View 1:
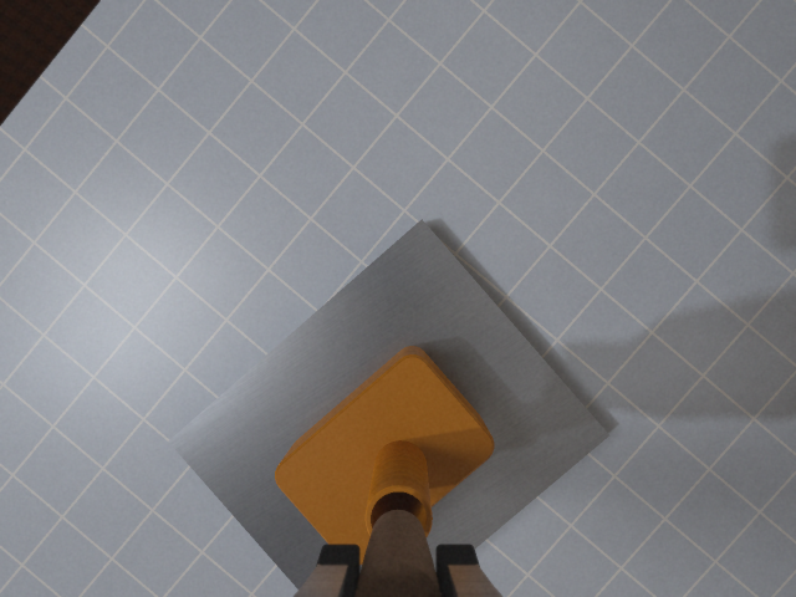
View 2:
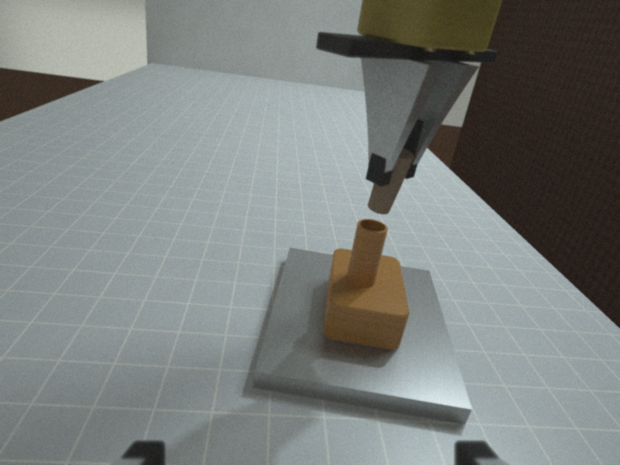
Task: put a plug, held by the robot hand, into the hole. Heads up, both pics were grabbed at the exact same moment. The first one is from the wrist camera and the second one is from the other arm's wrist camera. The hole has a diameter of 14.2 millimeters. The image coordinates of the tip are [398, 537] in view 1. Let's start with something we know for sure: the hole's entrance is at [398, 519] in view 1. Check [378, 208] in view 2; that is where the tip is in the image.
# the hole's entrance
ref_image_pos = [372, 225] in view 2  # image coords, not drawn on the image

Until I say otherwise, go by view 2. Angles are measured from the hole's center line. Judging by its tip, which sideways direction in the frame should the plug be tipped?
Right
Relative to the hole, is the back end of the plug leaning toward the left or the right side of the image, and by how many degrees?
Toward the right side, 7 degrees
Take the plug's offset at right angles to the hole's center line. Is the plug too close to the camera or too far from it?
Too close
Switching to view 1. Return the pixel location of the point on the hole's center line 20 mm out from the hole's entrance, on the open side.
[397, 565]
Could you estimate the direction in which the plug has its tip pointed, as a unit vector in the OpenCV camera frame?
[0.00, 0.12, 0.99]
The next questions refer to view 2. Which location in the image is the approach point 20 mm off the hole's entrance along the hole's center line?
[380, 191]
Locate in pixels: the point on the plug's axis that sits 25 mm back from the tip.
[394, 166]
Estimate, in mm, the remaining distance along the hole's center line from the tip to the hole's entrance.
11.0 mm
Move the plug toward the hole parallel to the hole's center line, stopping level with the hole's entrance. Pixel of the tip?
[374, 226]
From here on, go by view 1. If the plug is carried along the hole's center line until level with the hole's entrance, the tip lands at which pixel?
[398, 514]
